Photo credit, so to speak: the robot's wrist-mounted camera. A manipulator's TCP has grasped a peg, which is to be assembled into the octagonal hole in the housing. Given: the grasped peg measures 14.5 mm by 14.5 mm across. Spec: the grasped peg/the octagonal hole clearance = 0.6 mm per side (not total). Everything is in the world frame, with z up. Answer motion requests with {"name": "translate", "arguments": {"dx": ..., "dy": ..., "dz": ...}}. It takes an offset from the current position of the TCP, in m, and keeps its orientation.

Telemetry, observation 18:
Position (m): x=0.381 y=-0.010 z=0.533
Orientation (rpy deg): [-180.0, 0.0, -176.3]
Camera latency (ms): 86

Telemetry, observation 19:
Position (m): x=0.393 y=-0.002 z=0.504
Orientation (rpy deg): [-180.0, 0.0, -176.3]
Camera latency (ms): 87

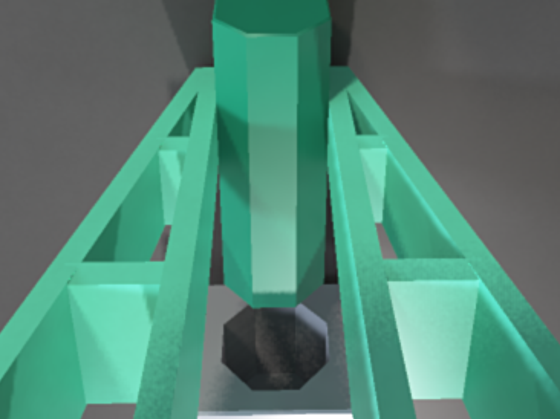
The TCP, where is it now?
x=0.393 y=-0.002 z=0.504
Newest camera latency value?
87 ms
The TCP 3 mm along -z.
{"name": "translate", "arguments": {"dx": 0.000, "dy": 0.000, "dz": -0.003}}
